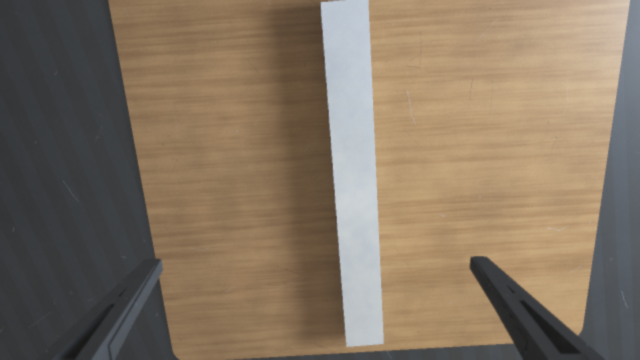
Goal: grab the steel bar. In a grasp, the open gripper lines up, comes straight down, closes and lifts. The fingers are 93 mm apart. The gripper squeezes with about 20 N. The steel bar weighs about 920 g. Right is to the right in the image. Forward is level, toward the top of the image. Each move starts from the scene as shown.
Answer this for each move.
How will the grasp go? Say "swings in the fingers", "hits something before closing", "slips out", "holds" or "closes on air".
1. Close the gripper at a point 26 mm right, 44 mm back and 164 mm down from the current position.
holds
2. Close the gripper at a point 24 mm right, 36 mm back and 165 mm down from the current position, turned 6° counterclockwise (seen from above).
holds
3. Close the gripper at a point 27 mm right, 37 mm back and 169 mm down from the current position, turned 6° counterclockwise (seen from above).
holds
